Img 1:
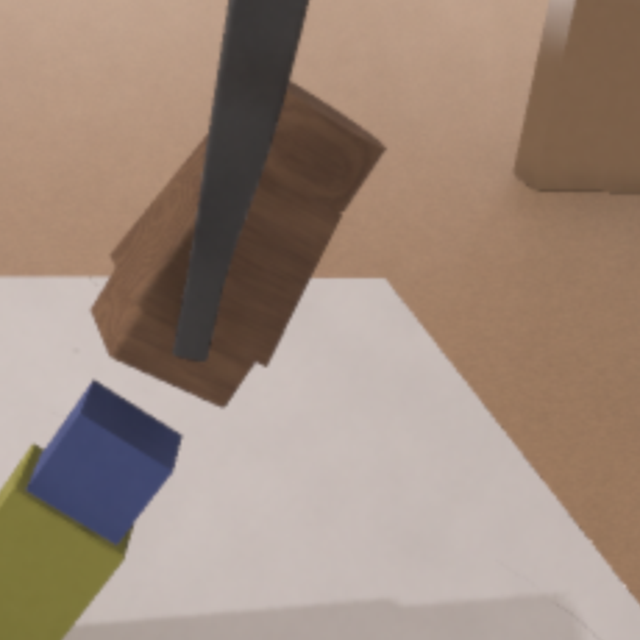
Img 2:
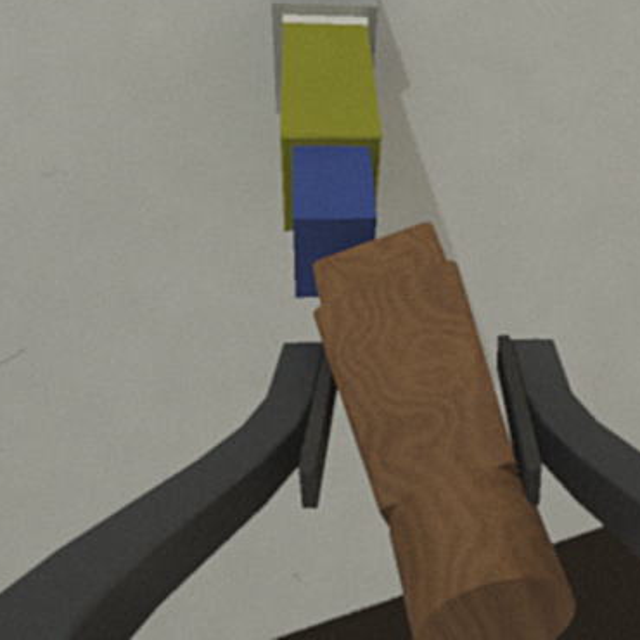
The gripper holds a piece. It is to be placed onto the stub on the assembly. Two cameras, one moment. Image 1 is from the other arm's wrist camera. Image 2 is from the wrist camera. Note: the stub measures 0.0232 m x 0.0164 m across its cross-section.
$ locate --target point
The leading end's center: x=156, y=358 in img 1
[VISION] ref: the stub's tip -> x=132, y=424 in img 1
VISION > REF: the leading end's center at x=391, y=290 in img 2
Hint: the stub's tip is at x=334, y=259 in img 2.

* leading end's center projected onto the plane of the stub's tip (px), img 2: x=386, y=250
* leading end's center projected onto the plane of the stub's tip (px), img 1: x=130, y=396

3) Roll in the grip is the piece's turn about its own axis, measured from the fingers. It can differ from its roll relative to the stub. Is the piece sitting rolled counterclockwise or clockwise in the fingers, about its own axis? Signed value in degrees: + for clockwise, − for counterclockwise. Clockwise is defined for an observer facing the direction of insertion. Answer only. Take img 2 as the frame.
-13.1

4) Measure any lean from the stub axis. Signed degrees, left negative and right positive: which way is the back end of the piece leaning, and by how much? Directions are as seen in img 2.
+7.8°

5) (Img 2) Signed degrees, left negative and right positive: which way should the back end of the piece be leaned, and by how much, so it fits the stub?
-7.8°
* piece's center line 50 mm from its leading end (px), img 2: x=469, y=538
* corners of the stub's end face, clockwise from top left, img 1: x=93, y=378, x=182, y=435, x=173, y=471, x=79, y=413

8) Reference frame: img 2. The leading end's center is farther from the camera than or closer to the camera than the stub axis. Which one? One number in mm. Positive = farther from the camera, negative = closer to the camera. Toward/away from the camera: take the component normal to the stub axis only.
-1.4

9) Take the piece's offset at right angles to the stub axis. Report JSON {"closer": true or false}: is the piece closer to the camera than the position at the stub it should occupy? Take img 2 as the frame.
{"closer": true}
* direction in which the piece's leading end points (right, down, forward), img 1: [-0.53, 0.77, 0.37]
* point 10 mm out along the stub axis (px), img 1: x=157, y=390

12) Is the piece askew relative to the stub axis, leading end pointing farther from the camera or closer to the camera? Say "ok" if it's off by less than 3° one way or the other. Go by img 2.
ok

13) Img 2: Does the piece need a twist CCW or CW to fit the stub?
It needs a 19.1° twist CW.
